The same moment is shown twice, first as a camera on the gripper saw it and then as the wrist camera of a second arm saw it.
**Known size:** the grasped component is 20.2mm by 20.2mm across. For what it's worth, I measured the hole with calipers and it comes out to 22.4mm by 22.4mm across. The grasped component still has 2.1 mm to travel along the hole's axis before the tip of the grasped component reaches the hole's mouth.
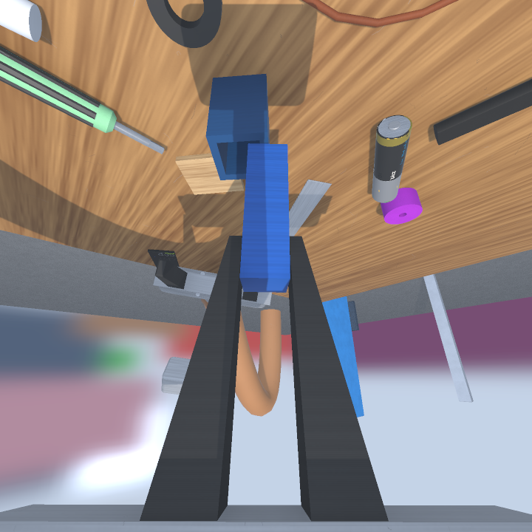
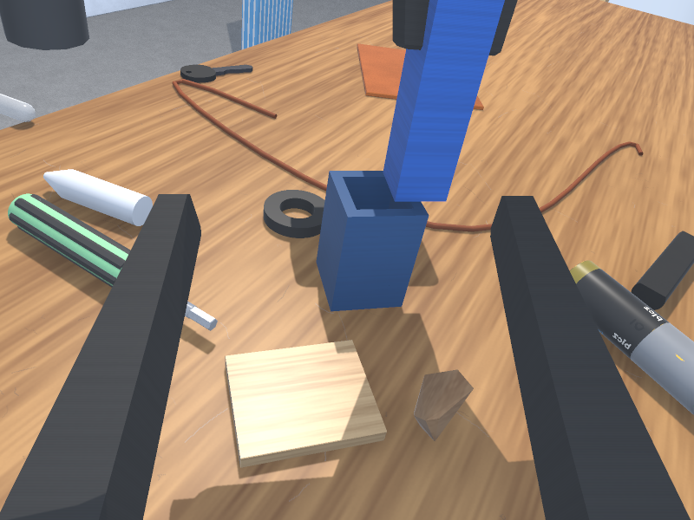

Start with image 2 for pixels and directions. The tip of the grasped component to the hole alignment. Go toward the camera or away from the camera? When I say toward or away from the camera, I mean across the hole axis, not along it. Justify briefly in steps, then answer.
Image 2: leading end at (413, 186), hole at (377, 192)
Image 1: leading end at (267, 159), hole at (241, 158)
Let g be the gap along the axis, d the offset away from image 2's camera, and s the offset to the right in image 2
s ≈ 13.1 mm
In image 2 it looks 5.0 mm out along the axis: 0.85 g + 0.52 d - 0.02 s = 5.0
In image 1 it looks -1.0 mm out along the axis: 0.69 g - 0.71 d + 0.18 s = -1.0
Solving: g = 2.1 mm, d = 6.7 mm
Answer: Toward
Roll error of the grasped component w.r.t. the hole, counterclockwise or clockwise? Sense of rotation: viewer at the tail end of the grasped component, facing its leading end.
Clockwise
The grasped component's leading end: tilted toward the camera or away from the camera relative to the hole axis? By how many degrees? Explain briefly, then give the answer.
If it were straight, the grasped component would be seen about 60° from end-on
It's seen about 59° from end-on
Its tail end leans 60 - 59 = 1° toward the camera, so its leading end points away from the camera
Answer: 1 degree away
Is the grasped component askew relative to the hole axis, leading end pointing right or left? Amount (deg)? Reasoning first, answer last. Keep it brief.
Leading end at (413, 186)
50 mm back along its center line: (444, 57)
If it were straight, that would be at (447, 57)
The difference has a component of 3.5 px left
At about 3.07 px/mm, that's 3.5 / 3.07 = 1.1 mm
Its tail end leans asin(1.1 / 50) = 1° that way, so its leading end points right
Answer: 1 degree right
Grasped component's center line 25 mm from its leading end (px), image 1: (266, 196)
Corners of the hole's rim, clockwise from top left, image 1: (216, 143), (259, 140), (262, 172), (225, 174)
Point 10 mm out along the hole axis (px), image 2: (382, 169)
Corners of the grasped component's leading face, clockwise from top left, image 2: (382, 172), (431, 172), (446, 201), (394, 201)
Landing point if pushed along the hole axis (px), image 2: (412, 191)
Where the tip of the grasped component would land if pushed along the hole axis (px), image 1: (267, 156)
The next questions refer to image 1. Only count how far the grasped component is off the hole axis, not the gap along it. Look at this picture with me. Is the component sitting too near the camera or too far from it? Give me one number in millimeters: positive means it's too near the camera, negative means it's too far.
+2.3 mm
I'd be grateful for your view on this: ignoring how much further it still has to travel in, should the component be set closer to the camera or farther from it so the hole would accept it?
farther
